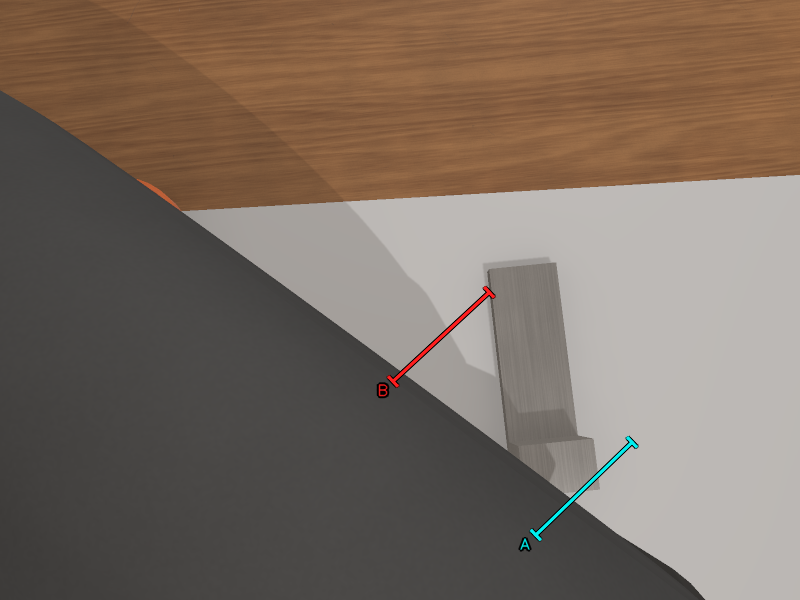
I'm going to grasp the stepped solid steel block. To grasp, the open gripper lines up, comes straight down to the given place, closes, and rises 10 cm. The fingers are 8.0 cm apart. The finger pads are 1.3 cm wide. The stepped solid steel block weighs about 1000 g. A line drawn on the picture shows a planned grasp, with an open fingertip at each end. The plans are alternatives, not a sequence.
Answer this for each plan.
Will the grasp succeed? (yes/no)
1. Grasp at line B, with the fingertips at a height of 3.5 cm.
no
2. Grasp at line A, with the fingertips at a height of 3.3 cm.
no
